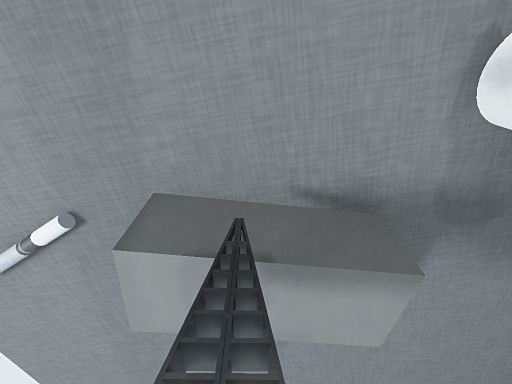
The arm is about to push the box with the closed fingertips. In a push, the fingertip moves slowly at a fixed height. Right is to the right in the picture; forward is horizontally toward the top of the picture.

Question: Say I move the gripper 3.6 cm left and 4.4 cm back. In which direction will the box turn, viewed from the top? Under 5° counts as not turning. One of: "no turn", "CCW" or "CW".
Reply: CCW

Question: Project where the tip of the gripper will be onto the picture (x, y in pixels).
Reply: (195, 266)

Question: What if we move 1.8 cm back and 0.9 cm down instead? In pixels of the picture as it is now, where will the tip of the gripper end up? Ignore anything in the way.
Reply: (240, 233)

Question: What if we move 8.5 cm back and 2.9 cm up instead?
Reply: (240, 334)

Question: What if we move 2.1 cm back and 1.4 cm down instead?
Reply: (241, 231)
